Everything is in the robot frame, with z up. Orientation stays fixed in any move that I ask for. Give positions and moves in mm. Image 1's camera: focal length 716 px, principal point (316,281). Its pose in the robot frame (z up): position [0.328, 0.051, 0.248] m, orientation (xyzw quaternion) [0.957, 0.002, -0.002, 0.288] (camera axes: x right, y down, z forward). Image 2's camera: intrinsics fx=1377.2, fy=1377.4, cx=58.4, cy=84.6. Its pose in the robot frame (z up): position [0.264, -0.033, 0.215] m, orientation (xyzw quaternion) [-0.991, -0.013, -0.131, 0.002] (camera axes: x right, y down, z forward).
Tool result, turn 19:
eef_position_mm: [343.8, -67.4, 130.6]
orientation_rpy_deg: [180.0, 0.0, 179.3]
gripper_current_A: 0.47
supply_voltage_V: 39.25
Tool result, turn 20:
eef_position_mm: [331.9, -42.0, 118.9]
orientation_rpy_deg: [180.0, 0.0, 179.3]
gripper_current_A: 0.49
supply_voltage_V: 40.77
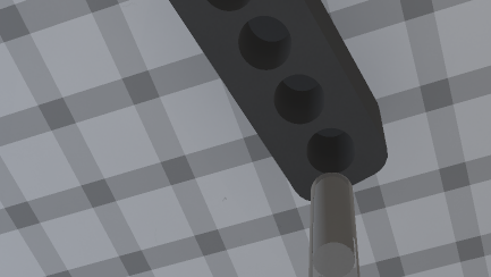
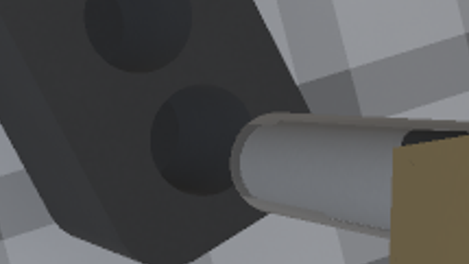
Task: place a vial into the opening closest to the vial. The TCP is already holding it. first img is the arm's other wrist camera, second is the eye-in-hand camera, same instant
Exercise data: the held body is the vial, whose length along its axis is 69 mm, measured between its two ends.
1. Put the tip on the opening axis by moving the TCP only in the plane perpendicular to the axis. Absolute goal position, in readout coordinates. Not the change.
[331.9, -40.2, 118.9]
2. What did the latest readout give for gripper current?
0.49 A
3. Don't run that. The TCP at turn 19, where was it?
[343.8, -67.4, 130.6]
